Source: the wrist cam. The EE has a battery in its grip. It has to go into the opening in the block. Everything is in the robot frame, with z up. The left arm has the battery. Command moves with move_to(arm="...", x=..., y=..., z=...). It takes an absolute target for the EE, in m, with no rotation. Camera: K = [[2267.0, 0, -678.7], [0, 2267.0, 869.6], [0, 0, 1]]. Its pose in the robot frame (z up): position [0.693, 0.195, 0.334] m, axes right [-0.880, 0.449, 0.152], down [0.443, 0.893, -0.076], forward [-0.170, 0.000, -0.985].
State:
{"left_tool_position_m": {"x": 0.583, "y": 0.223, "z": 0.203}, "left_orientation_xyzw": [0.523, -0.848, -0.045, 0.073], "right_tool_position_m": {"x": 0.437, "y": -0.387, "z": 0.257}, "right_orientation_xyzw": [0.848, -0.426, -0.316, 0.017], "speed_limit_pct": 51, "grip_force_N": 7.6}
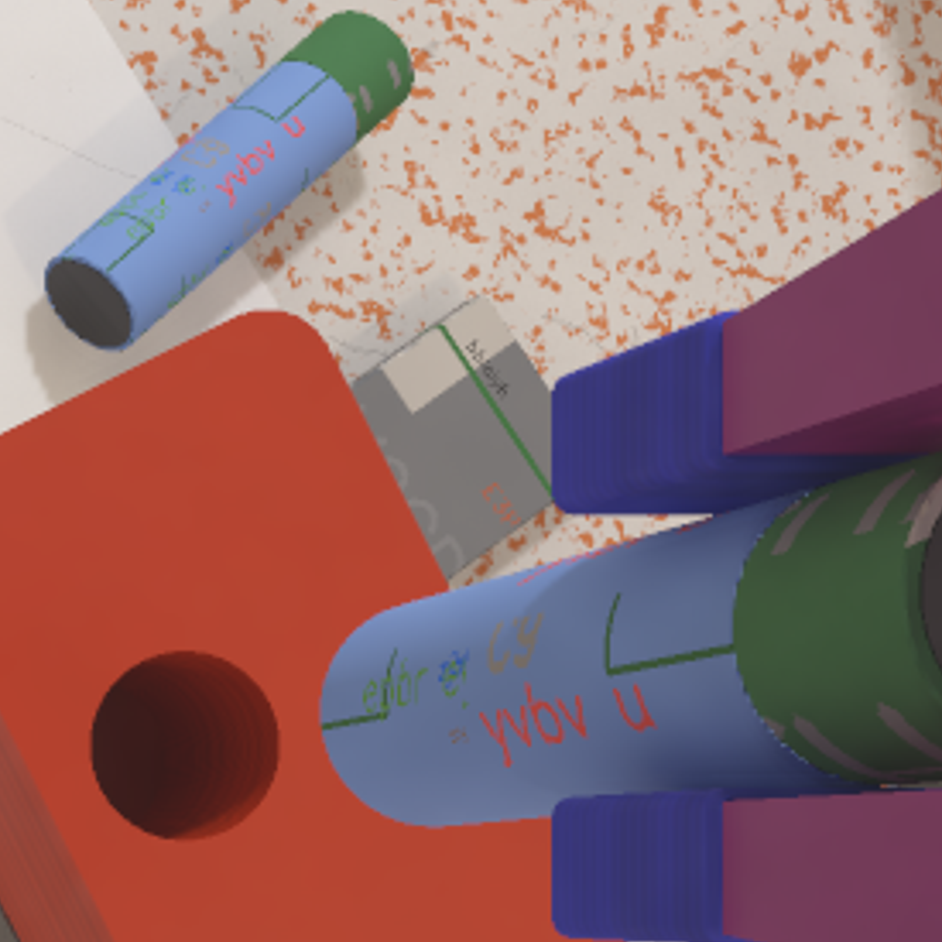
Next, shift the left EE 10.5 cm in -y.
move_to(arm="left", x=0.583, y=0.118, z=0.203)
